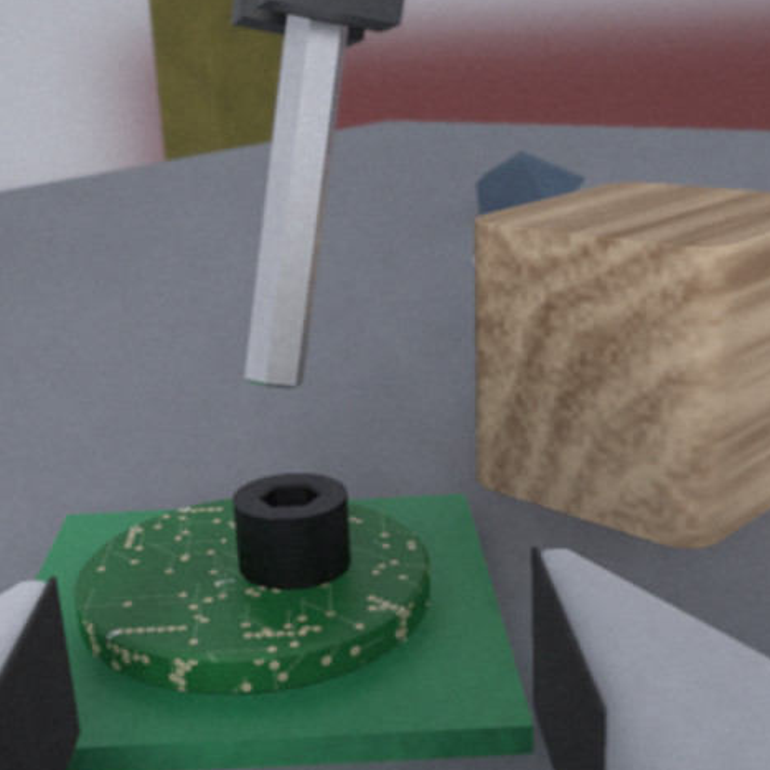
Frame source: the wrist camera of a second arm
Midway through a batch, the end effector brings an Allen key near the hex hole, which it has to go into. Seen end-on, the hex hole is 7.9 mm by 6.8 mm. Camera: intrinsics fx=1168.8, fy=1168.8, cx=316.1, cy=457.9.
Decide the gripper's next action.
Tilt the Allen key's back end 11 degrees left and 11 degrees to the near side, pivoting on its tip. Turn it 16 degrees clockwise, as seen from its back end. Move the Allen key 1 mm right and 2 mm to the far side. Then push it straight in.
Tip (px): [273, 384]
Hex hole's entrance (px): [289, 494]
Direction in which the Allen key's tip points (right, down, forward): [-0.13, 0.98, 0.17]
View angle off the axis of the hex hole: 67 degrees
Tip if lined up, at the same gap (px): [281, 379]
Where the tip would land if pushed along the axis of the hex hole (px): [282, 500]
